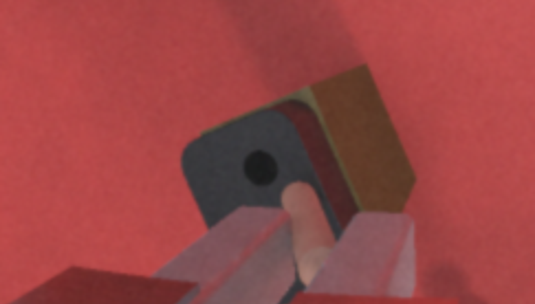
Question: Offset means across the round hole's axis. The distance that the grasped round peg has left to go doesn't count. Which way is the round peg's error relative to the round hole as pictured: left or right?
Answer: Right
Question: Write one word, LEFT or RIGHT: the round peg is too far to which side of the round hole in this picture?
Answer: RIGHT
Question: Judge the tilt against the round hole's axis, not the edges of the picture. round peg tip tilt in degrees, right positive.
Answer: -19.9
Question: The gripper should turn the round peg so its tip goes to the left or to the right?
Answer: So the tip goes to the right.
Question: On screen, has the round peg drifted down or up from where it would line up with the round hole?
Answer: Down
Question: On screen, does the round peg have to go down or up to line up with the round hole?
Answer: Up
